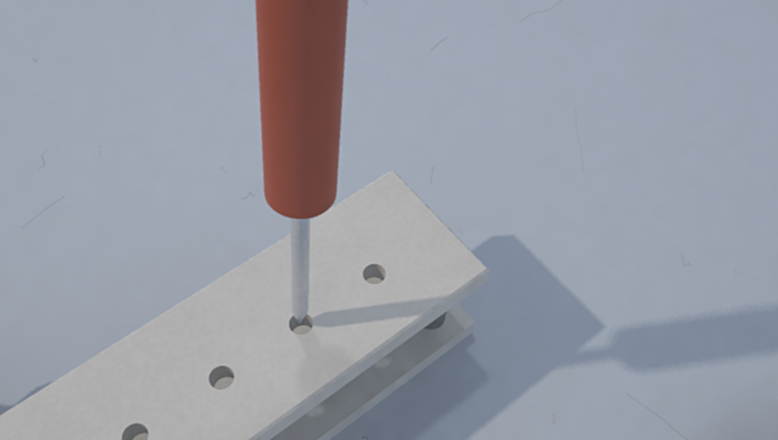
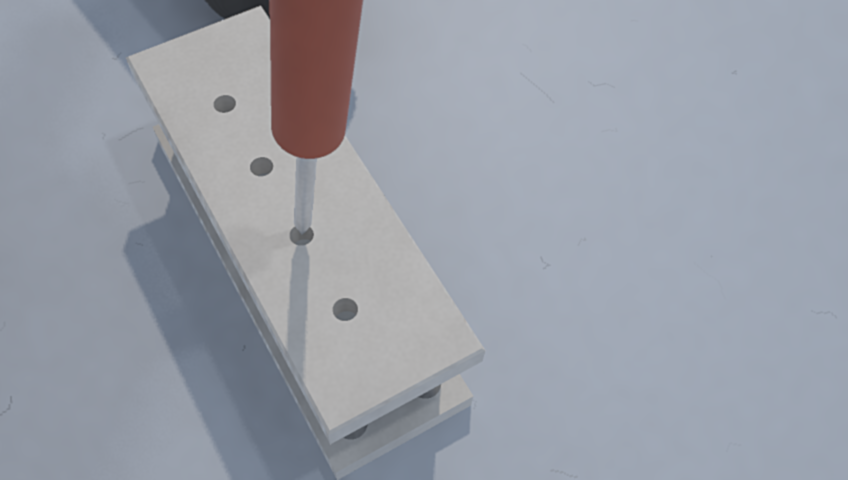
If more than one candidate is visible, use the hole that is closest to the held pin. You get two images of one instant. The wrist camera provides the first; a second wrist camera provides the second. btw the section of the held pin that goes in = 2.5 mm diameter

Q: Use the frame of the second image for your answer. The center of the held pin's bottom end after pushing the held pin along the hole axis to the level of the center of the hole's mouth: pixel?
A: (302, 233)

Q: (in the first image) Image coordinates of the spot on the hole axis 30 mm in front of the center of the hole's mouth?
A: (283, 213)

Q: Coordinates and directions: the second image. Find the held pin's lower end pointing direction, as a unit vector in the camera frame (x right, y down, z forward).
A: [-0.15, 0.41, 0.90]

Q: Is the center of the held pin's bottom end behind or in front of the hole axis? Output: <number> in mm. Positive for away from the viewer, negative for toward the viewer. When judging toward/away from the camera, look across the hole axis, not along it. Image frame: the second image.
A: 0.2

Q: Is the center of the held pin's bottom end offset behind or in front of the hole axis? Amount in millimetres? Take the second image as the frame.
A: Behind, 0.2 mm

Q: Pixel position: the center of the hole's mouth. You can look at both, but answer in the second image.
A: (301, 234)

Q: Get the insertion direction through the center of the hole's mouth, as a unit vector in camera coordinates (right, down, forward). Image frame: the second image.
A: [-0.04, 0.49, 0.87]

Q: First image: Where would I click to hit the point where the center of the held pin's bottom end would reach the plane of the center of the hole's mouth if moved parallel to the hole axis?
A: (299, 323)

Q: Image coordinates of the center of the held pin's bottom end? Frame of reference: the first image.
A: (299, 322)

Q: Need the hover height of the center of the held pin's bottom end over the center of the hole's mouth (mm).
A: 0.2 mm

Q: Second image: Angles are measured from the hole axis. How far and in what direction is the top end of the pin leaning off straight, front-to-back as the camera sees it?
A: 6° toward the camera

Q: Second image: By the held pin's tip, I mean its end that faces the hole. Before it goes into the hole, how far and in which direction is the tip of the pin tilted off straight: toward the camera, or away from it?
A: 6° away from the camera

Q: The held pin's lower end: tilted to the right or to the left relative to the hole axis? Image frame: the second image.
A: Left

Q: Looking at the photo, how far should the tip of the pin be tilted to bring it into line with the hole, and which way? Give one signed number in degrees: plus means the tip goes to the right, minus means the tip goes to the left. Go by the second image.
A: 5°

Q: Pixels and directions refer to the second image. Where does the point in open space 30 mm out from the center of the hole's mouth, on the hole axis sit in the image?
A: (279, 106)

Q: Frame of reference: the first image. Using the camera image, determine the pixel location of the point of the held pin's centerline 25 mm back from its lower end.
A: (300, 214)

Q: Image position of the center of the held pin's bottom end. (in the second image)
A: (302, 233)

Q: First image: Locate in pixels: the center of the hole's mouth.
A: (300, 323)

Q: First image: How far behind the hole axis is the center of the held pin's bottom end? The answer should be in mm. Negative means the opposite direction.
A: 0.1

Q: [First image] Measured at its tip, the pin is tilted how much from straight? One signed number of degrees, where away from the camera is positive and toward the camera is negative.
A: -6°

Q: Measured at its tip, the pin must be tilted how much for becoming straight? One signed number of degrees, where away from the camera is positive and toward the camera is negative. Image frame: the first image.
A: +6°
